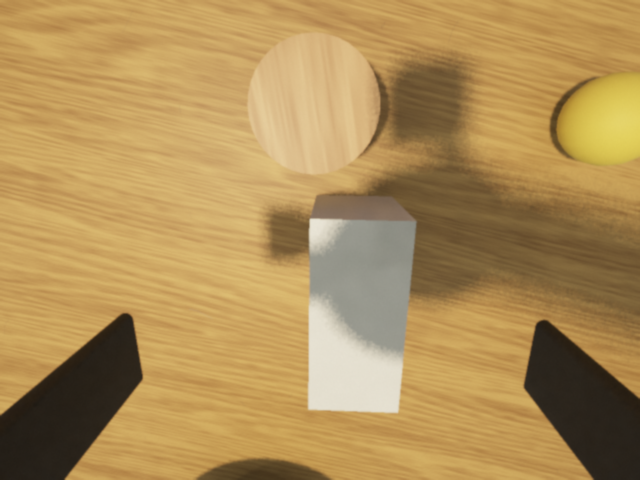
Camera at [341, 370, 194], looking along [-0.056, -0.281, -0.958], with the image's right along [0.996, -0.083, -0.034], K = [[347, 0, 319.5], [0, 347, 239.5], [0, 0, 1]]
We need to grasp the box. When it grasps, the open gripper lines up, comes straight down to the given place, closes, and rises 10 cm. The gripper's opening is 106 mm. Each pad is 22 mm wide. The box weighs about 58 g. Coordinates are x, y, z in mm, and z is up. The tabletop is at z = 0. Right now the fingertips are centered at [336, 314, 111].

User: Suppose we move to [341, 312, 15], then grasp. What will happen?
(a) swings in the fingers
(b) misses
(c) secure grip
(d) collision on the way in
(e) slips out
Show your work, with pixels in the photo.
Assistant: Open fingertips: [243, 248] and [438, 250]
Their height above the table: 15 mm
Way in: clear.
The fingers overlap it by 45 mm from their tips.
Width at the pads: 42 mm
Once gripped, the pads press on it head-on.
Weight: about 58 g
Center of mass: [353, 294], 19 mm horizontally from the middle of where it's gripped
The pads can hold that.
Answer: c
